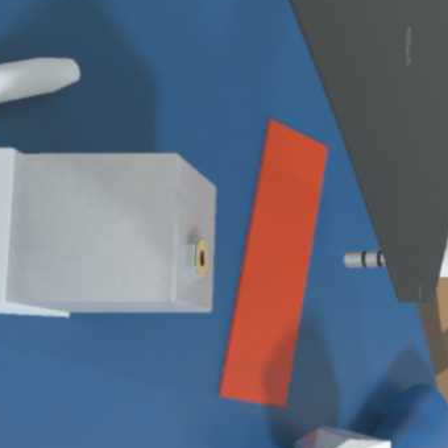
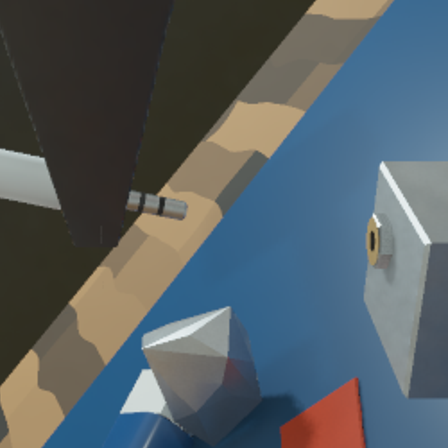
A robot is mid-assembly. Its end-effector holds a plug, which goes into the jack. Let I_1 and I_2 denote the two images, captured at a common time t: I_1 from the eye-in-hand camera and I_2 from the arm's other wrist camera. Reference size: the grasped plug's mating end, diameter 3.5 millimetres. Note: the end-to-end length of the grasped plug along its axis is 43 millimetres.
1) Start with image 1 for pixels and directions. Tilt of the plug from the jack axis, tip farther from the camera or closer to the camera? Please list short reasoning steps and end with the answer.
If it were straight, the plug would be seen about 83° from end-on
It's seen about 71° from end-on
Its rear end leans 83 - 71 = 12° closer to the camera, so its tip points farther from the camera
So: Farther
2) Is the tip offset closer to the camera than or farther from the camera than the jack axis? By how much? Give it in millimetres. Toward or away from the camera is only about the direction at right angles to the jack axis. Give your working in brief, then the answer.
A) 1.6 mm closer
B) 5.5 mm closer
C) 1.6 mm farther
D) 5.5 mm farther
Image 1: tip at x=345, y=259, jack at x=202, y=258
Image 2: tip at x=186, y=211, jack at x=372, y=241
Let g be the gap along the axis, d the offset away from image 1's camera, and s the offset downward in image 1
s ≈ 0.3 mm
In image 1 it looks 30.7 mm out along the axis: 0.96 g + 0.28 d = 30.7
In image 2 it looks -5.3 mm across the axis (down is positive): 0.95 d - 0.33 s = -5.3
Solving: g = 33.6 mm, d = -5.5 mm
So: B
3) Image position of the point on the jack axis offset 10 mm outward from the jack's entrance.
x=245, y=258
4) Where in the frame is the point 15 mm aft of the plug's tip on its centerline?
x=410, y=258
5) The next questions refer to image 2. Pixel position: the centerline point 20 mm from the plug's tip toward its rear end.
x=75, y=188
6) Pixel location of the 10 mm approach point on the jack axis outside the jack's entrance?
x=316, y=241
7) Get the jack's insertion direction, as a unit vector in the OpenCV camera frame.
[1.00, 0.00, 0.00]
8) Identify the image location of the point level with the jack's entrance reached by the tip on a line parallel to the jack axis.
x=374, y=211
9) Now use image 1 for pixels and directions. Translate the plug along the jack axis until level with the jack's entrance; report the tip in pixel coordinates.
x=194, y=259
